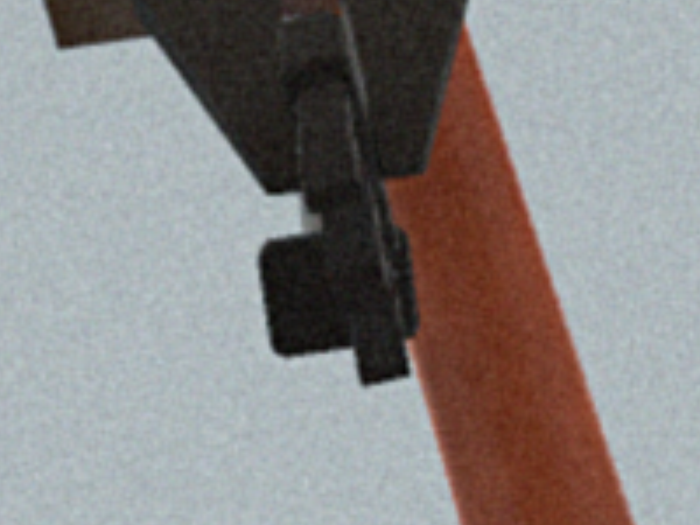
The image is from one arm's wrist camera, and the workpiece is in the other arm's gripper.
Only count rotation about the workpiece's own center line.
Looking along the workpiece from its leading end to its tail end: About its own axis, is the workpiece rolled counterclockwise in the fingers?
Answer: Yes

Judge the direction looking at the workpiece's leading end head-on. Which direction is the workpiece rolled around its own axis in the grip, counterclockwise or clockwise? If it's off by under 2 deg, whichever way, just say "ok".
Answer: Counterclockwise

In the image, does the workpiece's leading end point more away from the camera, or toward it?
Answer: Toward

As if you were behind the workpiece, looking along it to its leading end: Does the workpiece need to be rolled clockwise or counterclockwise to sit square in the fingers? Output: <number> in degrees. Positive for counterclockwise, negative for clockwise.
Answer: 8.2

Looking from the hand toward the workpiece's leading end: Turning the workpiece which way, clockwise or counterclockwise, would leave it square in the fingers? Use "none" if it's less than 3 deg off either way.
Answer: Counterclockwise
